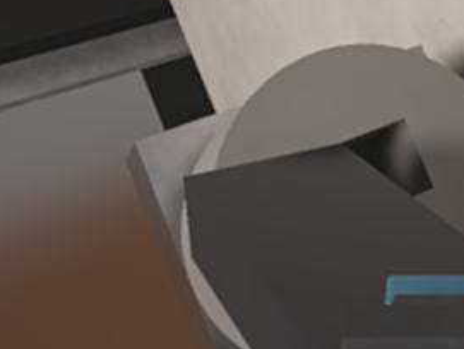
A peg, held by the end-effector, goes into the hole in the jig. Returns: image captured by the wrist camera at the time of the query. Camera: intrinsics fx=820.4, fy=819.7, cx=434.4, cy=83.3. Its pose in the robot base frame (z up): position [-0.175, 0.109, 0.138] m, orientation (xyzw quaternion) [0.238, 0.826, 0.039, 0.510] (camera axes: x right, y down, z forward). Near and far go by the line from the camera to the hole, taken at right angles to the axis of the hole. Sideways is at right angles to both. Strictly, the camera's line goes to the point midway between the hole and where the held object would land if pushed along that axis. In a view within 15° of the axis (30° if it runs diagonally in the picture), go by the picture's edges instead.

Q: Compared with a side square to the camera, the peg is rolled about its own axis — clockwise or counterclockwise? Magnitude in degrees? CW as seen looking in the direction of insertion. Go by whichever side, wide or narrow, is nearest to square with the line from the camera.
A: 34° clockwise
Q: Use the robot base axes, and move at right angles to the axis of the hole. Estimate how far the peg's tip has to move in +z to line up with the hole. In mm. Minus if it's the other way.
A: -27.0
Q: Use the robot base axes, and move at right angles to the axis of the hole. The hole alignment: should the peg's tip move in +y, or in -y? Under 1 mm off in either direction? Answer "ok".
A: +y
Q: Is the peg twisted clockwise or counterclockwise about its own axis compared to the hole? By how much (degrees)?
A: 9° clockwise
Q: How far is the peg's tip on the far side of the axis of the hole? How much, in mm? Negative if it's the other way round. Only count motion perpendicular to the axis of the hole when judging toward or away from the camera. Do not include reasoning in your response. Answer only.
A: -26.6
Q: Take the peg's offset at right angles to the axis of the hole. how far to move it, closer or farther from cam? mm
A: farther, 26.6 mm
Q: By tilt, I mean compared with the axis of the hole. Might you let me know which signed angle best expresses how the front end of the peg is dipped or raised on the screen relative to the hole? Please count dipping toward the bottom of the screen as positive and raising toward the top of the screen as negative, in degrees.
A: -30°
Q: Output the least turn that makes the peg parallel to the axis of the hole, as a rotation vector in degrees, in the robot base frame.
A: [0, -2, 31]
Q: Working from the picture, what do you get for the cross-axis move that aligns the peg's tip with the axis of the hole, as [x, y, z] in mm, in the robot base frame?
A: [0.5, 4.1, -27.0]
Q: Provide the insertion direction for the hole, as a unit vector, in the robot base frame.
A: [0.99, -0.11, 0.00]
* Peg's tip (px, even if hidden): (266, 196)
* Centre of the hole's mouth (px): (357, 178)
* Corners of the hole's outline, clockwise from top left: (275, 167), (404, 117), (434, 187), (306, 244)
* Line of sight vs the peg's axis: 31°
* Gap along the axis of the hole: 10.6 mm
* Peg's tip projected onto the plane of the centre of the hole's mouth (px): (256, 202)
